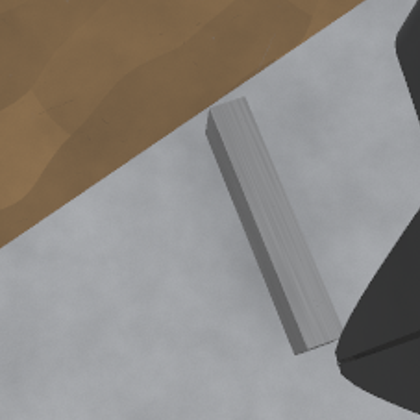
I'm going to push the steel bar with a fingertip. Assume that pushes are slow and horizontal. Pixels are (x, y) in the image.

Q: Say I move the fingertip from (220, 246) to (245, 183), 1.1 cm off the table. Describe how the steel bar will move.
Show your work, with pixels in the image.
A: In the image, it goes mostly up.
The center of mass is at (269, 226).
The push's line passes left of the center of mass.
Pushing up, left of the center of mass, turns it clockwise.
Answer: It slides, and turns clockwise by about 15° (seen from above).
